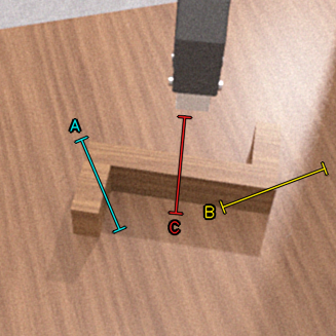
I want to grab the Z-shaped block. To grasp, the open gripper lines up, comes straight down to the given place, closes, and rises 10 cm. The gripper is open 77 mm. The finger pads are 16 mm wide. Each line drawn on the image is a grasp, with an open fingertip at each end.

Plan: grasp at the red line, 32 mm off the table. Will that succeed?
No.
